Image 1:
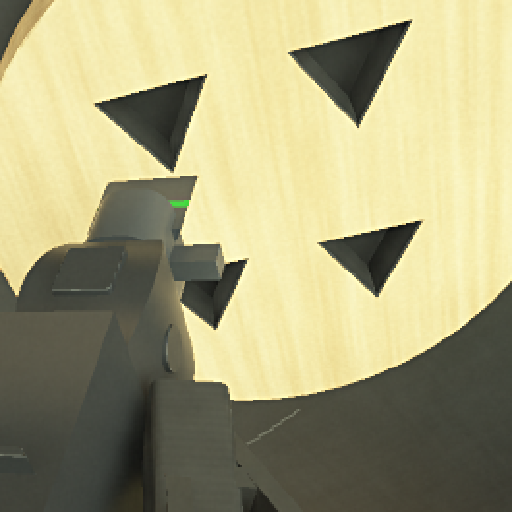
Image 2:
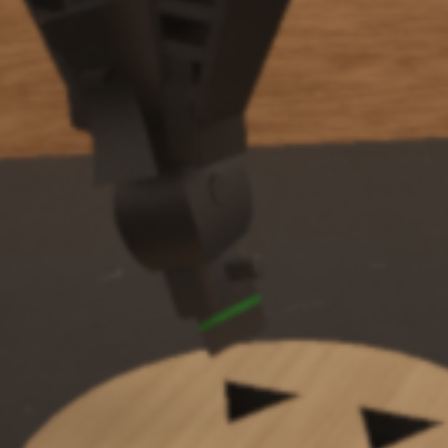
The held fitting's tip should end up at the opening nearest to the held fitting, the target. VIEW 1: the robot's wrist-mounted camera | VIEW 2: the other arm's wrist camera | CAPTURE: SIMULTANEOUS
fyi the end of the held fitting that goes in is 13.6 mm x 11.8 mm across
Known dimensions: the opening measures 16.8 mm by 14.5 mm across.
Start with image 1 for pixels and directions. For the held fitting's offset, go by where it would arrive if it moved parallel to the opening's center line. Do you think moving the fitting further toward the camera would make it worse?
No
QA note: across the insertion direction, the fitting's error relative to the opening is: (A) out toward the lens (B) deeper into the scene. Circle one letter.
B
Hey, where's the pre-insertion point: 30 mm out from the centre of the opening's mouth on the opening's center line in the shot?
(164, 237)
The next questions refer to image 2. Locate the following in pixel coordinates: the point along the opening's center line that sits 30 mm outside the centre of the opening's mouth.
(240, 261)
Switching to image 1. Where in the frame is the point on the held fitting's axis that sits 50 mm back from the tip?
(62, 475)
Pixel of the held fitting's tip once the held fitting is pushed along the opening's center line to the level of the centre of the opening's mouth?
(155, 144)
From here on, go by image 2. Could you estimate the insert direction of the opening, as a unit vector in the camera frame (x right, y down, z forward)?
[0.06, 0.93, 0.35]
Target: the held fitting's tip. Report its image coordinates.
(229, 340)
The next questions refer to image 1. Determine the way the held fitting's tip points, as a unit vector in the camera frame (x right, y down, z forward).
[0.26, -0.74, 0.62]
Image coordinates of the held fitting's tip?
(159, 199)
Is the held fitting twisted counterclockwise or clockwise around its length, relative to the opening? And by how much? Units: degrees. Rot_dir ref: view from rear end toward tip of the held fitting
Clockwise, 1°
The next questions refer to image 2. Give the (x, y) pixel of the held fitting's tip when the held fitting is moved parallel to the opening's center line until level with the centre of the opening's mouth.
(235, 408)
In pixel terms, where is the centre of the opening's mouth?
(251, 399)
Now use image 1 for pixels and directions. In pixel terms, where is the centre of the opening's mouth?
(157, 118)
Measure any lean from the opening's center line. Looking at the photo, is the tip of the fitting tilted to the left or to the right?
To the right.
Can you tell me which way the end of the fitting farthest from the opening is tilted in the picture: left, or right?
Left
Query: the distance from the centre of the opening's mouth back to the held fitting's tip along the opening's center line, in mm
15.1 mm
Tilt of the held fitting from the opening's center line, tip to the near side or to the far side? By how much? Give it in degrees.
Near side, 3°
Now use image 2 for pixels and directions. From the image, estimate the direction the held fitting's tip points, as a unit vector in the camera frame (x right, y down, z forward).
[0.29, 0.93, 0.23]
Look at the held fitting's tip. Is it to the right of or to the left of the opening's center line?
Left
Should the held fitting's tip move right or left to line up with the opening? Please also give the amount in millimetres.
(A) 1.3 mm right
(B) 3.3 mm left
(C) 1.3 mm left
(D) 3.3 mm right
D
